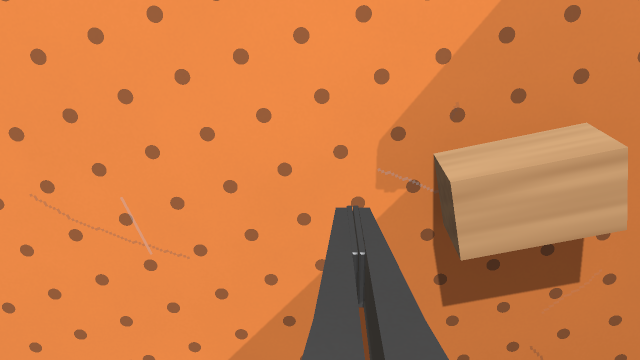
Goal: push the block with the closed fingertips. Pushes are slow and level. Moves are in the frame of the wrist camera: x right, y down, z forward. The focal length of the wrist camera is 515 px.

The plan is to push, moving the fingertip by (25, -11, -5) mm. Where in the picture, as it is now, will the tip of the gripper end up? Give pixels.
(458, 185)

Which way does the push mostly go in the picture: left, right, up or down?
right

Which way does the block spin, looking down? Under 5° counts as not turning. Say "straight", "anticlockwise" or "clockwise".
clockwise
